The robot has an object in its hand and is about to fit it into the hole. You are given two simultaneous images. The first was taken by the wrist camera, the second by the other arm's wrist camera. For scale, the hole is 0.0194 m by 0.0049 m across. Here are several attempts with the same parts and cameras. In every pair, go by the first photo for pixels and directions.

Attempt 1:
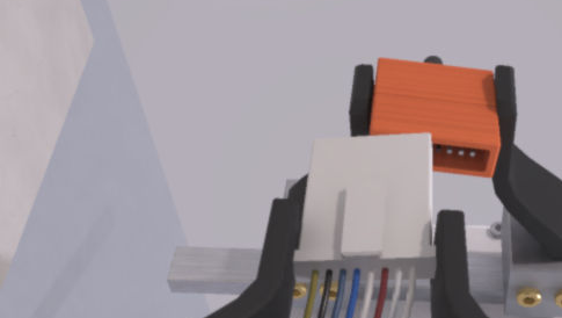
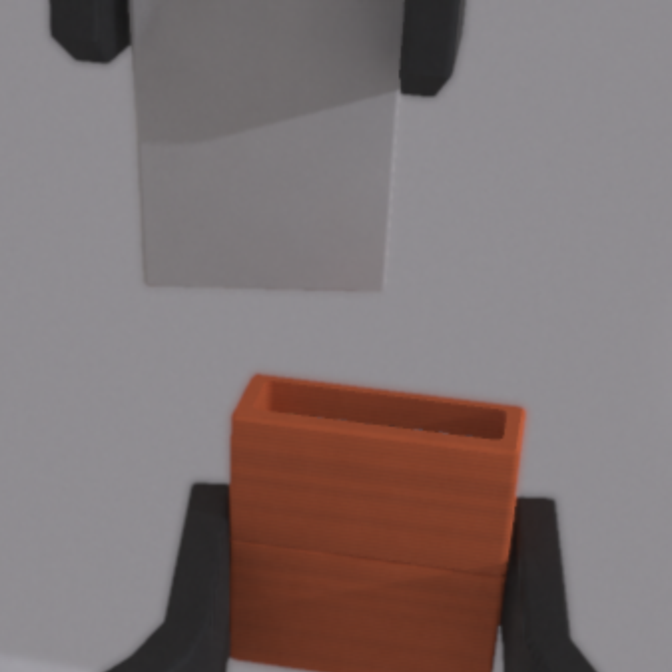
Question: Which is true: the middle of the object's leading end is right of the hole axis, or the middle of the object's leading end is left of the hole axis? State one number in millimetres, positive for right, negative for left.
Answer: -10
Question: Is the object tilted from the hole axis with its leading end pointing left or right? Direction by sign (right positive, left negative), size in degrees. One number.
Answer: -0.6
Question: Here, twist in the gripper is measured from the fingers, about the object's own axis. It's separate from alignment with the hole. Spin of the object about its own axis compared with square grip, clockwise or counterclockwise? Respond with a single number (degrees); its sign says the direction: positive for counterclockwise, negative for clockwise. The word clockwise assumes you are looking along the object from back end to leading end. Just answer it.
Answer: 9.4
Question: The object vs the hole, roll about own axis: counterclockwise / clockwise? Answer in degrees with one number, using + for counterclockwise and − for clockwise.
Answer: 12.3
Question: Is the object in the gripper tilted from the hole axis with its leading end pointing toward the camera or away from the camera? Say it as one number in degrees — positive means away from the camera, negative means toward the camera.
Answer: -7.3
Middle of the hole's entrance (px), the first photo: (432, 154)
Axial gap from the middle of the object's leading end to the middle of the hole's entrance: 7 mm

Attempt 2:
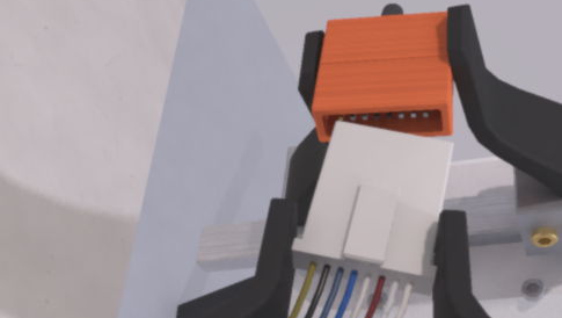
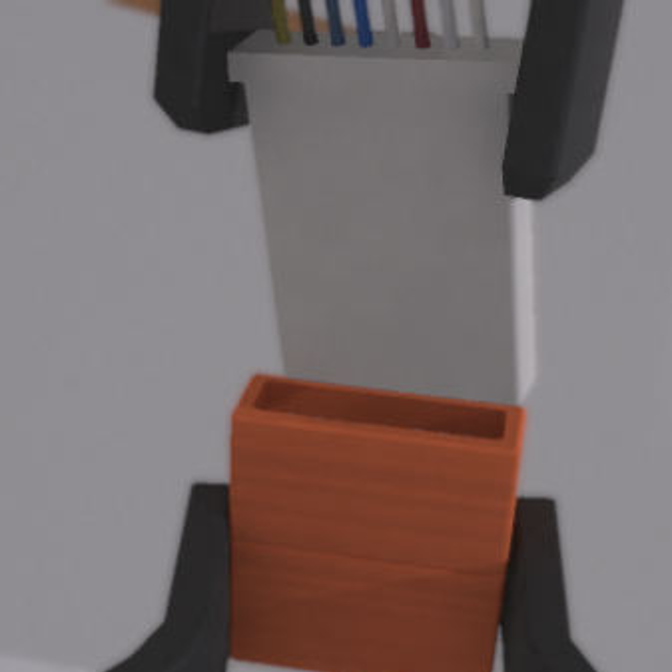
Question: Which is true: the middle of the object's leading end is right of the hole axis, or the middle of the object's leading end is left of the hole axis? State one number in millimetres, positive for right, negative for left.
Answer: 2
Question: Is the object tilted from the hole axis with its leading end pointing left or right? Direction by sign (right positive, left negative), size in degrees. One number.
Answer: 6.7
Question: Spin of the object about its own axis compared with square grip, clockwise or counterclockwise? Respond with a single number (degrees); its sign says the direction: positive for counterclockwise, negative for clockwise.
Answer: -0.9
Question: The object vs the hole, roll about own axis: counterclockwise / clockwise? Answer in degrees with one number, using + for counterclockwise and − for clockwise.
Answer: -11.8
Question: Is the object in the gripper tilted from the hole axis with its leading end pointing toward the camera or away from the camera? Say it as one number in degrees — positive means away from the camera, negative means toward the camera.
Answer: -4.9
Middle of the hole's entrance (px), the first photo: (382, 123)
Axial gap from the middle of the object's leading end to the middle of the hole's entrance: 3 mm

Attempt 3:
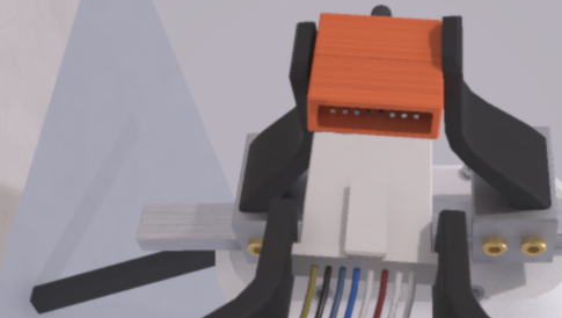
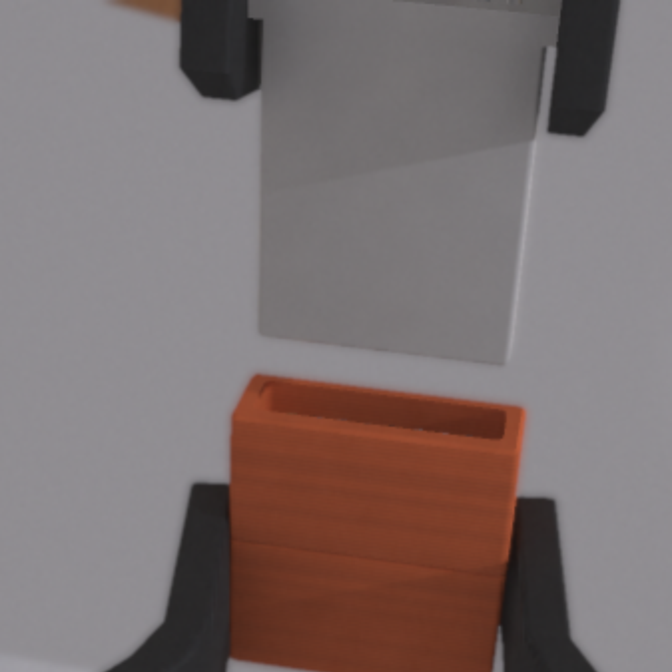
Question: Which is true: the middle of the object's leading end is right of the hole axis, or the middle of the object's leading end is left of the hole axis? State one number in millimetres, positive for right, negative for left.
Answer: 0
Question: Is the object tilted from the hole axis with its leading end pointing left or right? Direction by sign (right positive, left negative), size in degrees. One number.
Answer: 0.0
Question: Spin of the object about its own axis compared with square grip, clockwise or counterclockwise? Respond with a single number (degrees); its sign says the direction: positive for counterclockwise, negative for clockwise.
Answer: 0.0
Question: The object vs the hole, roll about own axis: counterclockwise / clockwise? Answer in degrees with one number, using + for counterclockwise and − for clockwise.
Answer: 0.0
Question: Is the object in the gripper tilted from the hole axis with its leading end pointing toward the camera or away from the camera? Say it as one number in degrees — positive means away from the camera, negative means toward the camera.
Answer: 0.0
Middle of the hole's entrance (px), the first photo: (374, 119)
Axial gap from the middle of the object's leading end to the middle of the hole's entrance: 6 mm

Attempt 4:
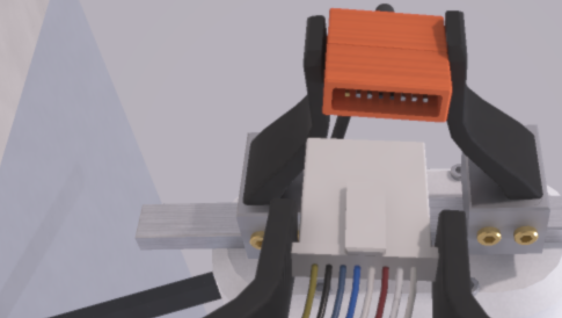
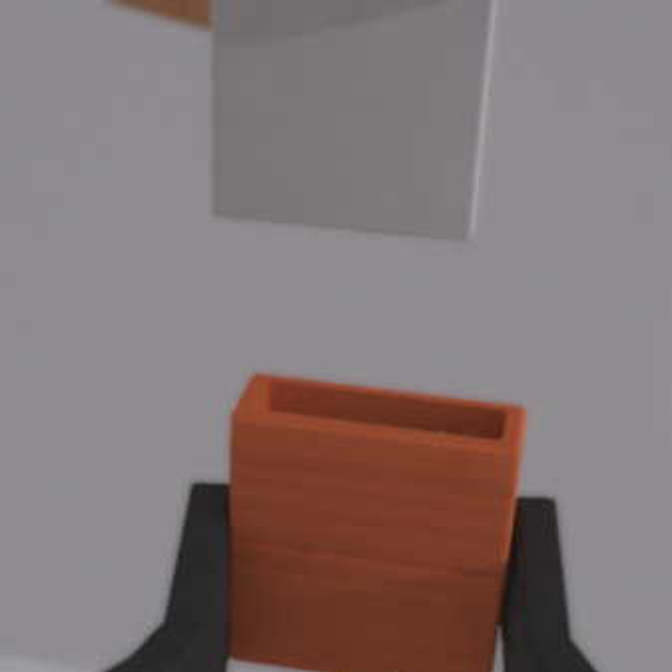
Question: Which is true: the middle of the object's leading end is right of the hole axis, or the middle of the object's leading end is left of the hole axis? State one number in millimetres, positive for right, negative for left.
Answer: -4
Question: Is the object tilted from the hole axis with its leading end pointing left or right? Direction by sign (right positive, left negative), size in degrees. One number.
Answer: 0.0
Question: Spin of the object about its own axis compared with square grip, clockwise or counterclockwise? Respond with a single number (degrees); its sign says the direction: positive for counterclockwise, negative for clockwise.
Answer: 0.1
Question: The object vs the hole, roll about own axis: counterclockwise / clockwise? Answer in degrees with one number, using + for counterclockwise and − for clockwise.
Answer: 2.3
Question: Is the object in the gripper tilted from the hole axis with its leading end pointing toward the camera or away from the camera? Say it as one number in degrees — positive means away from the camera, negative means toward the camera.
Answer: 0.0
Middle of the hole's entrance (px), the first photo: (386, 102)
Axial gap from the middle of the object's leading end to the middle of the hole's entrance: 15 mm

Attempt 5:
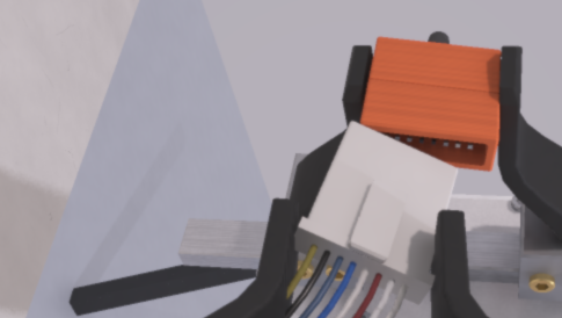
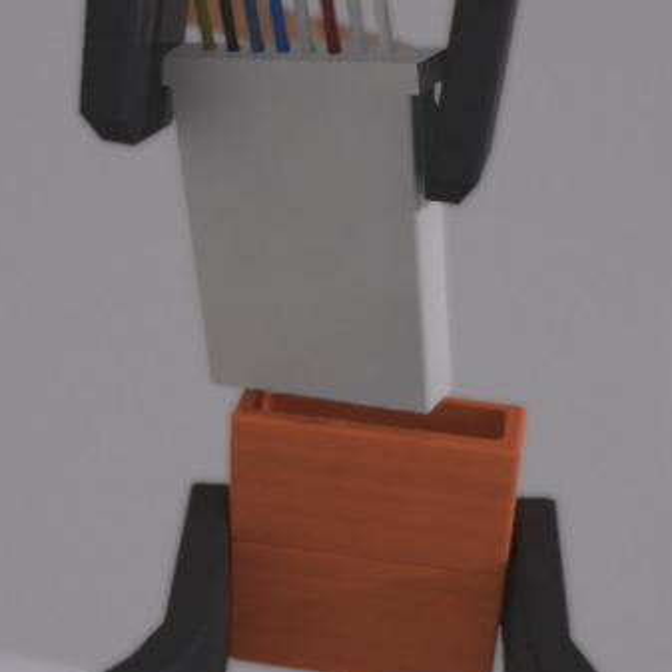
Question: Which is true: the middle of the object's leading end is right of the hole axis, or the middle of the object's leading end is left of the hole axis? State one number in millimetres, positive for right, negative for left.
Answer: -4
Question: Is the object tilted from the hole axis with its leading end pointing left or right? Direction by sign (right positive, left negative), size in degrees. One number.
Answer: 7.8
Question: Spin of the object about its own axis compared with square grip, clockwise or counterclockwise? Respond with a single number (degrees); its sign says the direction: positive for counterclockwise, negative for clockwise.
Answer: -16.8
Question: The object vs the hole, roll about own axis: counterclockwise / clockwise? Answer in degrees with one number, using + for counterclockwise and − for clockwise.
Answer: -16.4
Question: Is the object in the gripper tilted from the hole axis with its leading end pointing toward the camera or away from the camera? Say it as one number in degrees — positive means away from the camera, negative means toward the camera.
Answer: 2.1
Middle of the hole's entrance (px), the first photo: (426, 148)
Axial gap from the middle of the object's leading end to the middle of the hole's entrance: 1 mm
